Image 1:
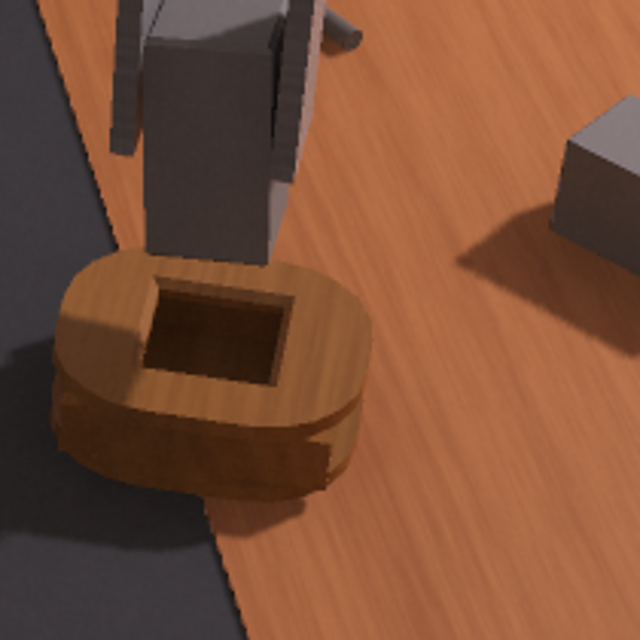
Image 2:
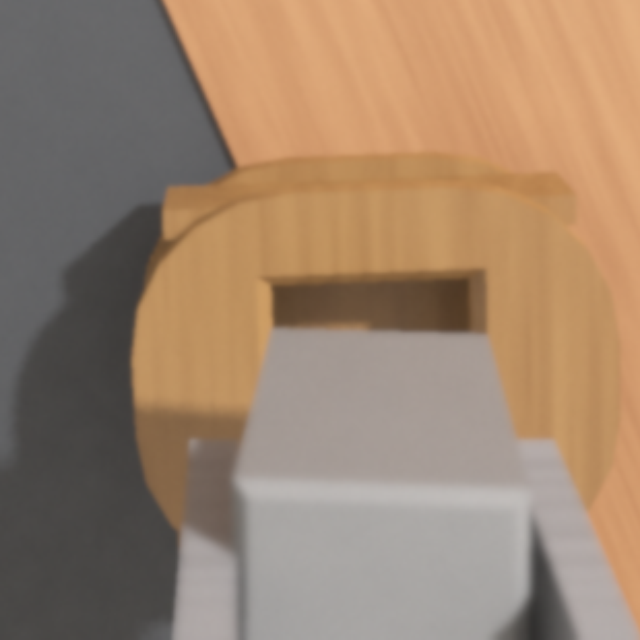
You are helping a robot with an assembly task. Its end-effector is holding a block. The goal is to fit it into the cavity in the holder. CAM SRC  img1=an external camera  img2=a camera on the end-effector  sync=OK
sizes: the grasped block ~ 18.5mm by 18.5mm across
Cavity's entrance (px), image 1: (213, 330)
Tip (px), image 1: (217, 230)
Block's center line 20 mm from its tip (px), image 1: (218, 112)
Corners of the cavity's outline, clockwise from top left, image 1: (159, 281), (285, 300), (269, 380), (139, 361)
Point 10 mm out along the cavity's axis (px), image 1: (218, 278)
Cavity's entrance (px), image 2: (374, 382)
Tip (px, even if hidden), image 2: (377, 432)
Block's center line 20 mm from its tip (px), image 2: (378, 528)
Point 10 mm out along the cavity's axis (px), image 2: (383, 424)
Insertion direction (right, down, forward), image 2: [0.00, -0.14, 0.99]
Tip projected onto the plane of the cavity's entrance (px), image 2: (362, 360)
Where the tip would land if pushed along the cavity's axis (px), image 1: (208, 319)
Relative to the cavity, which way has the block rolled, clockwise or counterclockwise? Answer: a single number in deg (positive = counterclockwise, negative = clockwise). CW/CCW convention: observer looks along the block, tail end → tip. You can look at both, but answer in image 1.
-2.3
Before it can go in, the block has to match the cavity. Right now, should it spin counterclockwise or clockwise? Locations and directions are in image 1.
counterclockwise
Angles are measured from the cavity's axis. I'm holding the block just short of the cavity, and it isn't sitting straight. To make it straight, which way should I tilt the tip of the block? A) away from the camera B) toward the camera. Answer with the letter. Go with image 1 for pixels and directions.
A
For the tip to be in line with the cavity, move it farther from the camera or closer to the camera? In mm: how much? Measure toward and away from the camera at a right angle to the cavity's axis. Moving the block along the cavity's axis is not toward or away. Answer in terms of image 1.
2.4 mm closer
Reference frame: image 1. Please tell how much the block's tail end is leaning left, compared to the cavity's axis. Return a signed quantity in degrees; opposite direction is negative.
4.3
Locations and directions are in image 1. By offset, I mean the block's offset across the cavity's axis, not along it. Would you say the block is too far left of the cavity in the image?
Yes
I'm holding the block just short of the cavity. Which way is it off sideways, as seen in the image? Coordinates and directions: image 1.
Left.
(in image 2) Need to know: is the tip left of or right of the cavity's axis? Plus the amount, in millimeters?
0.7 mm left
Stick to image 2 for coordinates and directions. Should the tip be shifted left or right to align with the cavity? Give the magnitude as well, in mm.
0.7 mm right
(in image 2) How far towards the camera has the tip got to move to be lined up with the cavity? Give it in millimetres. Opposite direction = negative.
-2.5
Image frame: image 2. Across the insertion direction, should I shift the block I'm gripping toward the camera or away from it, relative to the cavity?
I should shift it away from the camera.
